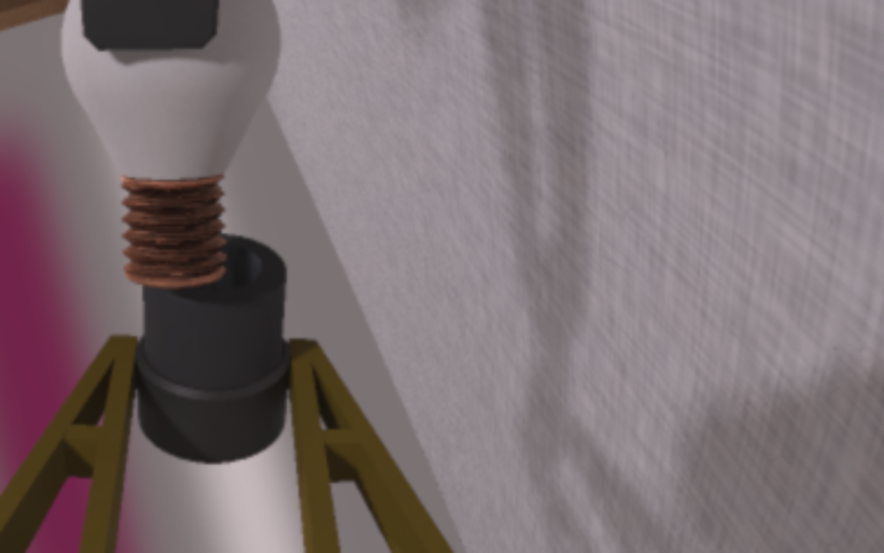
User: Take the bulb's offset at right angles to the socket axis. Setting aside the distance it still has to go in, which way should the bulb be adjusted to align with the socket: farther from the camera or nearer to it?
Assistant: Farther
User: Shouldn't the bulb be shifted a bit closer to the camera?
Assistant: No
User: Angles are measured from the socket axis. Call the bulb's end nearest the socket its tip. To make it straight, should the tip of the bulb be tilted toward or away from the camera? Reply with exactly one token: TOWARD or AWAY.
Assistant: AWAY
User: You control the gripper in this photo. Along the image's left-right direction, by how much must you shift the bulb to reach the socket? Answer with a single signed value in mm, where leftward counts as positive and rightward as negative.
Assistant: -6 mm
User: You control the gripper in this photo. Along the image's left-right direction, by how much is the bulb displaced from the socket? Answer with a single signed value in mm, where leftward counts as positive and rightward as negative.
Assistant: +6 mm
